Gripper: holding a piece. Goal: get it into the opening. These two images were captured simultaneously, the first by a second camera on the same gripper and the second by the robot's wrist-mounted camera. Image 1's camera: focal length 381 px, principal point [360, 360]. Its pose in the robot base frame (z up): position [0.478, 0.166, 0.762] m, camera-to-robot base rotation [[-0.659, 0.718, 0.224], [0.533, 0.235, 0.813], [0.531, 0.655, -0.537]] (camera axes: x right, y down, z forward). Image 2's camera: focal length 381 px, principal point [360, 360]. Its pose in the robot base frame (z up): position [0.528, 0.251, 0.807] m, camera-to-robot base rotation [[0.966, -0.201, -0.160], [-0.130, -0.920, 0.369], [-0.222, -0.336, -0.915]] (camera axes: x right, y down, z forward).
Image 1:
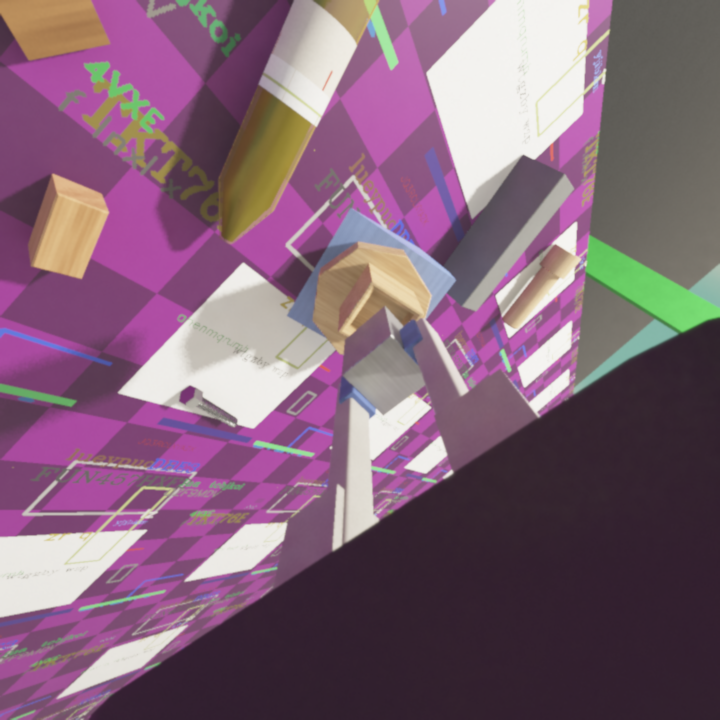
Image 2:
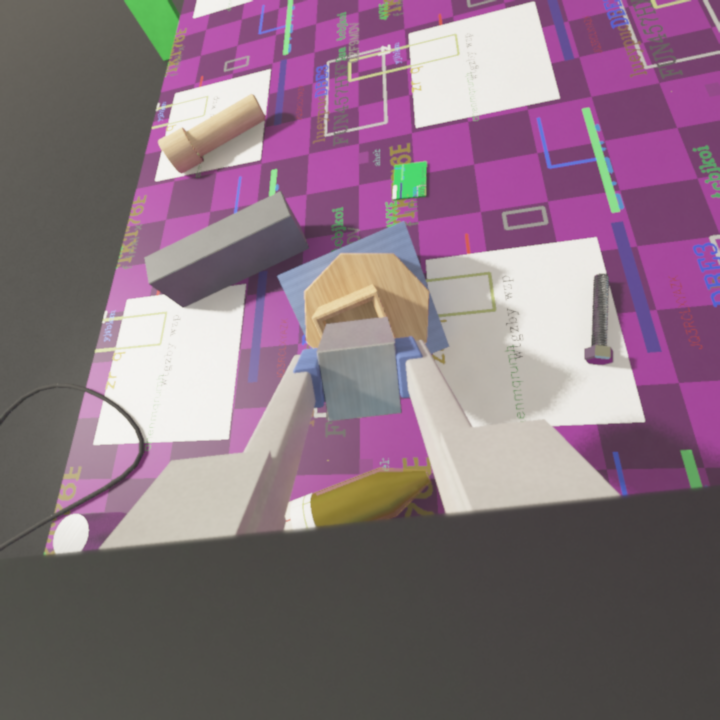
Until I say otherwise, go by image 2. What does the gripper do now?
Tilt the piece's rear end 3.3° toward the top of the picture, pivoting on its tip. Roll it 15.3° anticlockwise, as seen from its rear end. Move the piece 1.0 mm to the left and 0.7 mm toward the top of the picture. Then push it straight in.
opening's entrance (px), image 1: [380, 323]
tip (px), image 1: [381, 341]
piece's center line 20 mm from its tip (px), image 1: [384, 359]
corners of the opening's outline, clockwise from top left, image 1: [374, 290], [414, 316], [386, 353], [347, 330]
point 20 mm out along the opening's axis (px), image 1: [383, 339]
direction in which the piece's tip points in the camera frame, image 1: [0.00, -0.41, 0.91]
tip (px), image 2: [360, 349]
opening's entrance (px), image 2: [357, 336]
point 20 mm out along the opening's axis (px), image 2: [357, 346]
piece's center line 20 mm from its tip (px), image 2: [360, 365]
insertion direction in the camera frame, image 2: [-0.02, -0.26, 0.96]
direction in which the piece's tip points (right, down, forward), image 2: [0.00, -0.32, 0.95]
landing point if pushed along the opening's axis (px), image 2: [359, 337]
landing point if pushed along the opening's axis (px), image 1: [378, 323]
